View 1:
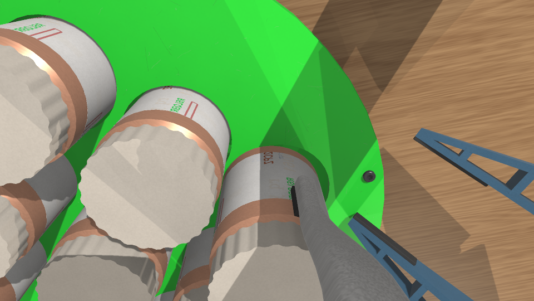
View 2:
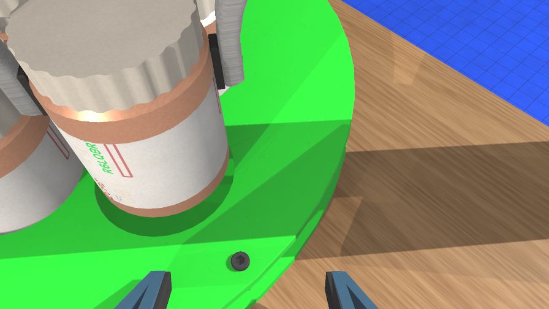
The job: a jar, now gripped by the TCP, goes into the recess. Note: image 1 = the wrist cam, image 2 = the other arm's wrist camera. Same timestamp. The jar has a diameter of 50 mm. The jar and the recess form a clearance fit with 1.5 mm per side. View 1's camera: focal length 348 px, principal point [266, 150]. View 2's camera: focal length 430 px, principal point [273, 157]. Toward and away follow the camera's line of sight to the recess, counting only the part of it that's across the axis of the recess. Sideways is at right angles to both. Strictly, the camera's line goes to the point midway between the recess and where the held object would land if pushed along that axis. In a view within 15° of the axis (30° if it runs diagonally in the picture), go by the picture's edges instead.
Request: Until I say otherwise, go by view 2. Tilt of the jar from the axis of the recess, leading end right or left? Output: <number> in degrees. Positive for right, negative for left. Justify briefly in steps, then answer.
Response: Leading end at [165, 161]
50 mm back along its center line: [125, 65]
If it were straight, that would be at [125, 65]
The difference has a component of 0.0 px left
At about 3.54 px/mm, that's 0.0 / 3.54 = 0.0 mm
Its back end leans asin(0.0 / 50) = 0° that way
Answer: 0

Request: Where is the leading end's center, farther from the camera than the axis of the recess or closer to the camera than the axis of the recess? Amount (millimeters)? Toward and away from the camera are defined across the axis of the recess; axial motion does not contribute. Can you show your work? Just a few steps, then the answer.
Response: View 2: leading end at [165, 161], recess at [165, 172]
View 1: leading end at [270, 186], recess at [279, 189]
Let g be the gap along the axis, d the offset away from view 2's camera, and s the offset to the right in view 2
s ≈ 1.7 mm
In view 2 it looks 3.8 mm out along the axis: 0.58 g + 0.81 d - 0.01 s = 3.8
In view 1 it looks -4.3 mm across the axis (right is positive): -0.99 d + 0.15 s = -4.3
Solving: g = 0.2 mm, d = 4.6 mm
Answer: Farther, 4.6 mm
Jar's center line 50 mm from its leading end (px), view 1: [274, 256]
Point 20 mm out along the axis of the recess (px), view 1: [281, 213]
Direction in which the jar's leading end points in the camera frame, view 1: [-0.02, -0.46, 0.89]
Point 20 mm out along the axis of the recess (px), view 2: [151, 140]
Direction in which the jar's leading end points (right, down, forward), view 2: [0.02, 0.56, 0.83]
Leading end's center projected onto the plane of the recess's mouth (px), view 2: [165, 161]
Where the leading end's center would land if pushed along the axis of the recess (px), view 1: [270, 186]
